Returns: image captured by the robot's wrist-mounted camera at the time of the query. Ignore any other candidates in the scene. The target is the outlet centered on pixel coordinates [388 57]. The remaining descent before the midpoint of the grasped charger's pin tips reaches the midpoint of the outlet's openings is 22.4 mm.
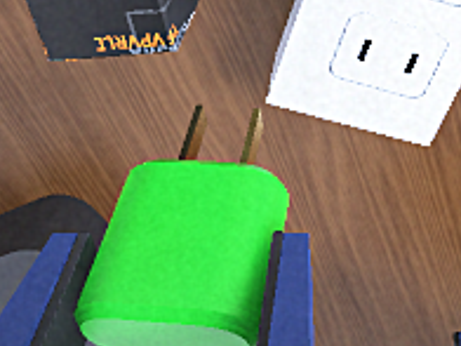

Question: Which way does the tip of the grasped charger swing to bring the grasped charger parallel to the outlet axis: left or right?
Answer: left
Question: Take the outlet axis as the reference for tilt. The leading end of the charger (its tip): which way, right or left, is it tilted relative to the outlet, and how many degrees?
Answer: Right, 2.9°
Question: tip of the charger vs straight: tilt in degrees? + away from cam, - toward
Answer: -13.5°
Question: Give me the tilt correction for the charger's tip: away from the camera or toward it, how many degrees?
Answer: Away from the camera, 13.5°
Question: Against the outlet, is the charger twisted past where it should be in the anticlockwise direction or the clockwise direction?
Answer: anticlockwise
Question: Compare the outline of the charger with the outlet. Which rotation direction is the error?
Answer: Counterclockwise
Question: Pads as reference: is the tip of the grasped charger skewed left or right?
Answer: right
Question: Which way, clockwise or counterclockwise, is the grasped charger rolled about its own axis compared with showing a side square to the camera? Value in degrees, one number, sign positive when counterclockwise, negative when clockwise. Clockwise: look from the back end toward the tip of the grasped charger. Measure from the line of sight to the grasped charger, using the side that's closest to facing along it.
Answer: 17.6
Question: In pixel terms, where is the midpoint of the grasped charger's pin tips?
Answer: (230, 114)
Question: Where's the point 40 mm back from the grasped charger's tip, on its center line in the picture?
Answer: (175, 307)
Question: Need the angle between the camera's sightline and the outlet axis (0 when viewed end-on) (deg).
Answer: 36.3 deg
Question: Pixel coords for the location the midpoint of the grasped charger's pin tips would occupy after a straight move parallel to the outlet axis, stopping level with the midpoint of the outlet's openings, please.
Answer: (247, 54)
